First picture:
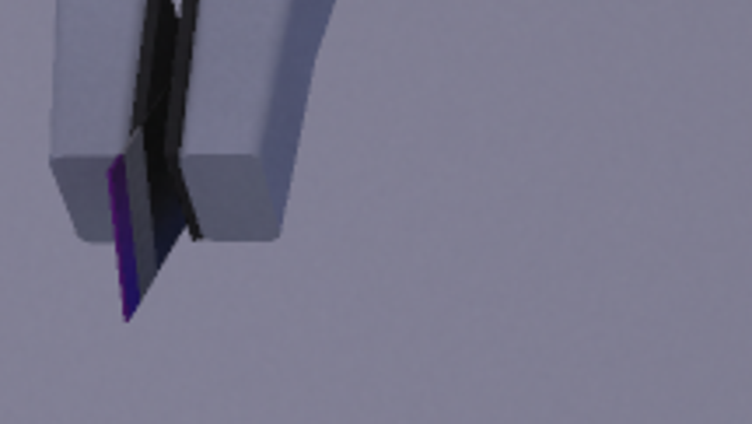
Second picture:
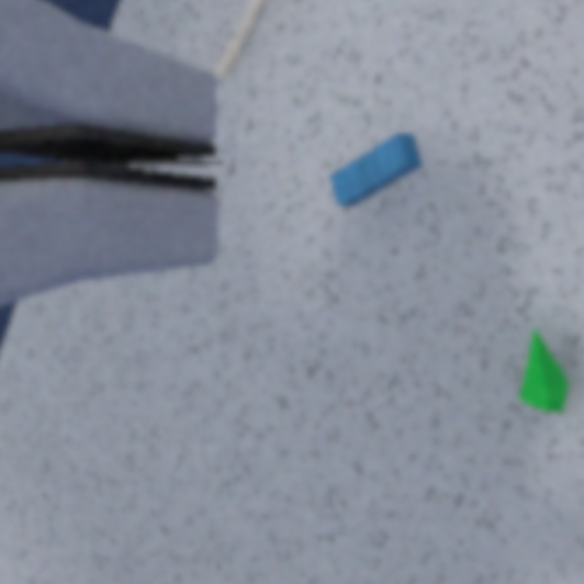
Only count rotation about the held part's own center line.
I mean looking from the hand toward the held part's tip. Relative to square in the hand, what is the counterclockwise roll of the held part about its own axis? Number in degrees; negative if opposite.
0
